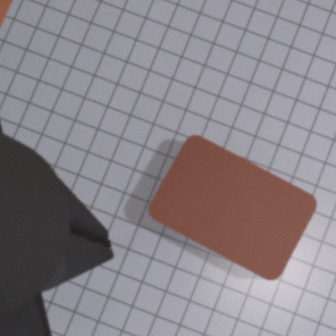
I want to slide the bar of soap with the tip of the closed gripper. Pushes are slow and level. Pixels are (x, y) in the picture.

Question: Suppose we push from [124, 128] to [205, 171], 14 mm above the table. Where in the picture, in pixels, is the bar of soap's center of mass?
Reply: [234, 209]

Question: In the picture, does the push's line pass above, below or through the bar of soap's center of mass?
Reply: Above it

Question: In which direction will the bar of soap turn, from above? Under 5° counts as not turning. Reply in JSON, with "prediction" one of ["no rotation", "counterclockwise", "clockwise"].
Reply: {"prediction": "clockwise"}
